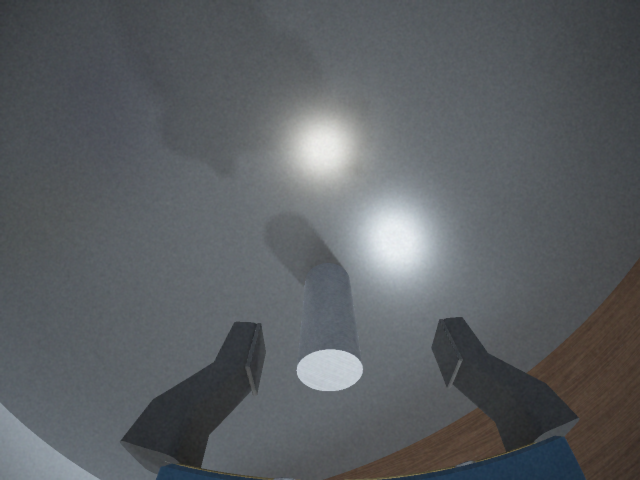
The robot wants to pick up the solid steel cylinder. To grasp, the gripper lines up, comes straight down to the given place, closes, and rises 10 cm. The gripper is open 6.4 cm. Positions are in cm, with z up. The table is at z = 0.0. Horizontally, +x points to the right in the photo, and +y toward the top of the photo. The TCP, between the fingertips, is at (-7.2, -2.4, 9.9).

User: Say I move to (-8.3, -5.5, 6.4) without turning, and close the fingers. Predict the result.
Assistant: It's held firmly, and lifts cleanly.
